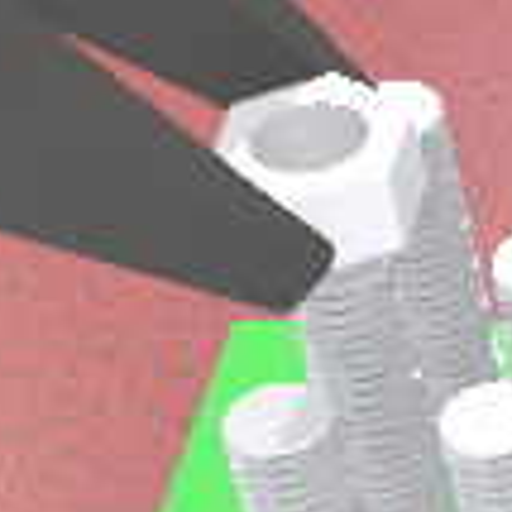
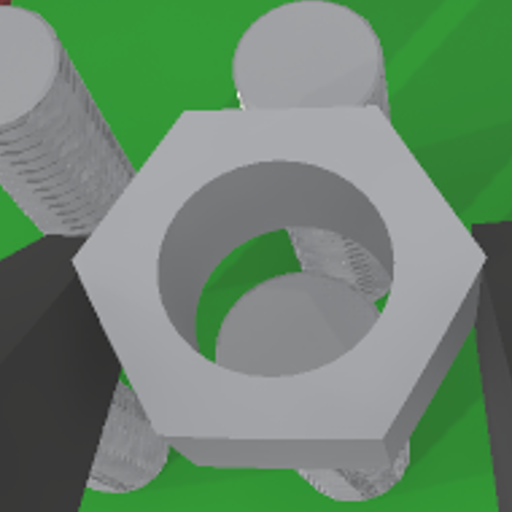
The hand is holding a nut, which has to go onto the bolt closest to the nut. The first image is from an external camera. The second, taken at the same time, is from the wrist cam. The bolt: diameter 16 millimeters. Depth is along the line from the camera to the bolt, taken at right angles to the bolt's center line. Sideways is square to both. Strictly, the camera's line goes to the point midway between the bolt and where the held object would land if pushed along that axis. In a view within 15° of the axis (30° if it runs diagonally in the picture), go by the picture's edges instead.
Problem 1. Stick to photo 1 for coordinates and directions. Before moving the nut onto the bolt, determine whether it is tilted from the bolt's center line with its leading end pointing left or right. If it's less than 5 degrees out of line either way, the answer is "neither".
neither
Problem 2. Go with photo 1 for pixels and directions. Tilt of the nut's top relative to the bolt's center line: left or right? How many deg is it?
right, 1 degree
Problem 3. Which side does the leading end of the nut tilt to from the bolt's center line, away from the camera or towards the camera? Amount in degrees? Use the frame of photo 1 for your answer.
0 degrees
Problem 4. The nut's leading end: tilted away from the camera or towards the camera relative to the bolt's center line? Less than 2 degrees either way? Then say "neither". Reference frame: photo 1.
neither
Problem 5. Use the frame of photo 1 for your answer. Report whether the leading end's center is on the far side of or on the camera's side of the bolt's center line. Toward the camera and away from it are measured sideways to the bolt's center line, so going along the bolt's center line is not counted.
camera's side
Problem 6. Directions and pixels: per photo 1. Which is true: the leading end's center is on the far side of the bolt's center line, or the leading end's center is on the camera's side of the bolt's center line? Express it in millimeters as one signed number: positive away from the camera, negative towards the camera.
-0.8
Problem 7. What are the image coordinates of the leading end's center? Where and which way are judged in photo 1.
(326, 214)
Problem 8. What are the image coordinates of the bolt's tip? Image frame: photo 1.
(335, 258)
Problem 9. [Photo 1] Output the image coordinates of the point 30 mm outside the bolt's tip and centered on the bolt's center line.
(291, 88)
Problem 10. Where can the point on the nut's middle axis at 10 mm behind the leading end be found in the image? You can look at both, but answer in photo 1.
(313, 158)
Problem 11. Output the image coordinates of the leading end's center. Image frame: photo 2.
(297, 319)
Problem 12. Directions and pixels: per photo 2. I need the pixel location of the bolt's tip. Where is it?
(301, 350)
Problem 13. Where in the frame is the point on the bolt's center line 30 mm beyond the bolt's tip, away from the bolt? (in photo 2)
(246, 239)
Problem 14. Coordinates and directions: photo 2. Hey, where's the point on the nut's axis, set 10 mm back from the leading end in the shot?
(280, 281)
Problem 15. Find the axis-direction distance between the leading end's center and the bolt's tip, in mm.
8.3 mm
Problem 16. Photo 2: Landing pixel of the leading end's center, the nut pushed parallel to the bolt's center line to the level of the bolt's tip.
(308, 343)
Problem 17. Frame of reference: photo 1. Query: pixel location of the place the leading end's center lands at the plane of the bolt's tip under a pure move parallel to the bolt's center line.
(338, 260)
